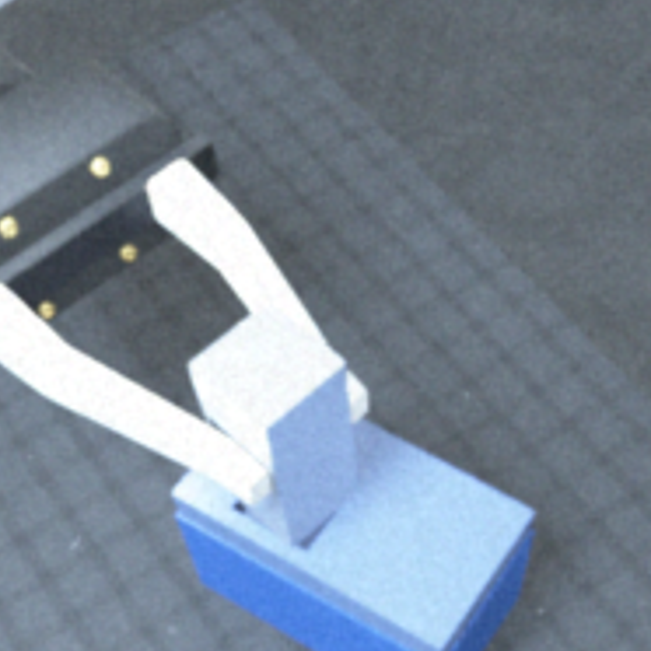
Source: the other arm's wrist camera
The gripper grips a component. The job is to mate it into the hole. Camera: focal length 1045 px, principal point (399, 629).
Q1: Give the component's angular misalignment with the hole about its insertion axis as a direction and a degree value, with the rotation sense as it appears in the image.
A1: clockwise 12 deg
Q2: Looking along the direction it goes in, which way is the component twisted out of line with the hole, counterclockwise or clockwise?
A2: It's twisted 12° clockwise out of line.
